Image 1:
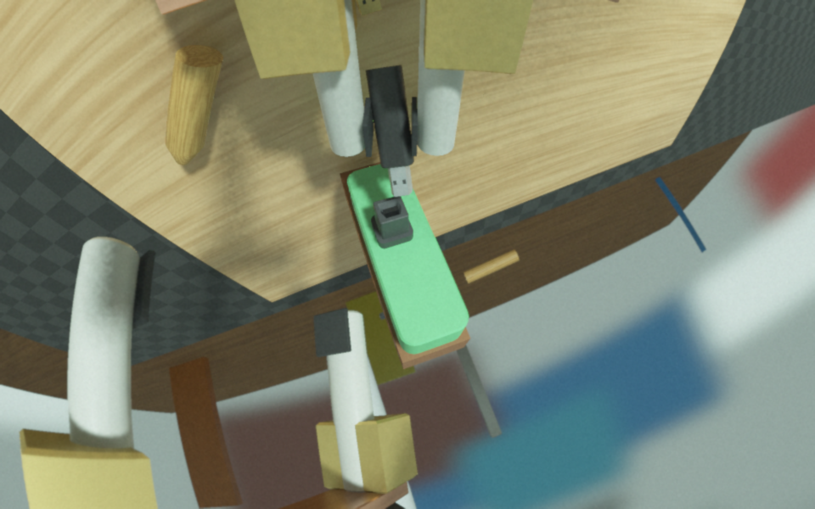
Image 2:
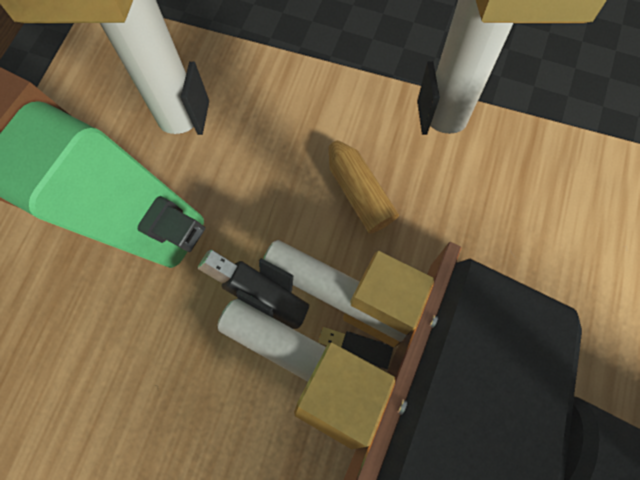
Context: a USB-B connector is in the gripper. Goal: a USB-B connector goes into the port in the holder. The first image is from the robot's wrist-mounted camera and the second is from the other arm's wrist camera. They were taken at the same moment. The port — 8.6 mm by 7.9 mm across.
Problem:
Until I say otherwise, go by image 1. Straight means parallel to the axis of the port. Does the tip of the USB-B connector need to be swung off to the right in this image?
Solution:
No.
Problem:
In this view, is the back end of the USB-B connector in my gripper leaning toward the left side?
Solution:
Yes
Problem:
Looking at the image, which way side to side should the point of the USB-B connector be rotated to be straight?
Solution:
Left
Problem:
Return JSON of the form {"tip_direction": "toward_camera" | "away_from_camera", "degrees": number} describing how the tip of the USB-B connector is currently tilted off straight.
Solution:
{"tip_direction": "toward_camera", "degrees": 32}
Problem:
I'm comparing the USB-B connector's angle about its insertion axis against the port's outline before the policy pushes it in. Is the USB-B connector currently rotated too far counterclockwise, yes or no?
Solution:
No.
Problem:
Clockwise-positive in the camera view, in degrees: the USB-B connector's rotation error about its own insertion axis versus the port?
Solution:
19°
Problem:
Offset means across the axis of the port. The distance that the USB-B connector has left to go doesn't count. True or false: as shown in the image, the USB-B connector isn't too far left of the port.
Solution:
True
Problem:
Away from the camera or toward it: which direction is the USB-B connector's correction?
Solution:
Toward the camera.
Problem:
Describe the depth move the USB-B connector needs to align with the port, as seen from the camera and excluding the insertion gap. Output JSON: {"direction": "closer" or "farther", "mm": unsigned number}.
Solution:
{"direction": "closer", "mm": 1}
